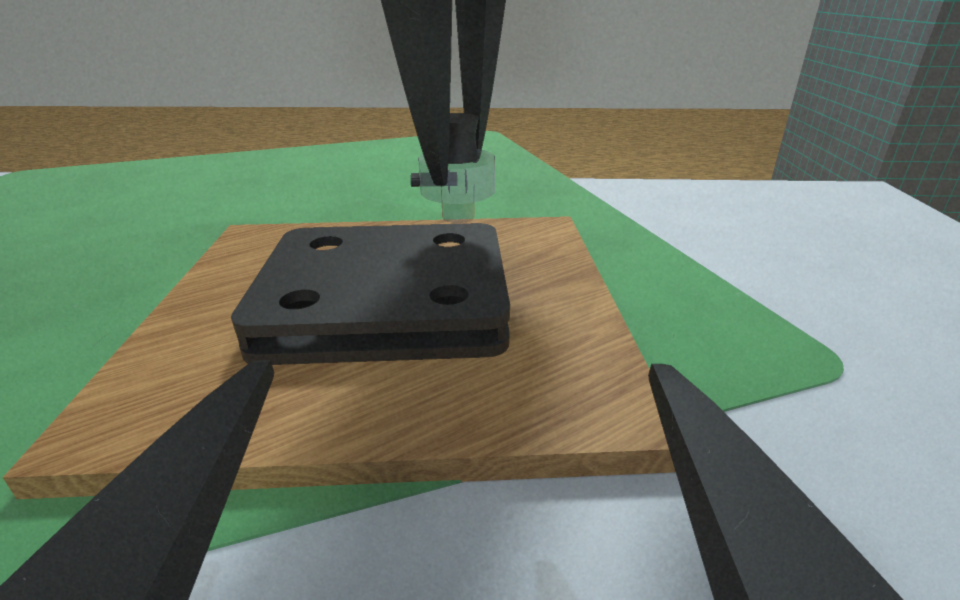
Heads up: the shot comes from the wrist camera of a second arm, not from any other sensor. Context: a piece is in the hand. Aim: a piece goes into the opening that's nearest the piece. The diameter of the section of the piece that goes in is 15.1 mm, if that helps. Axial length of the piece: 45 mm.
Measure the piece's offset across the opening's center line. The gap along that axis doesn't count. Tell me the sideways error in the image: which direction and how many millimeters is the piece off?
Right, 4.8 mm
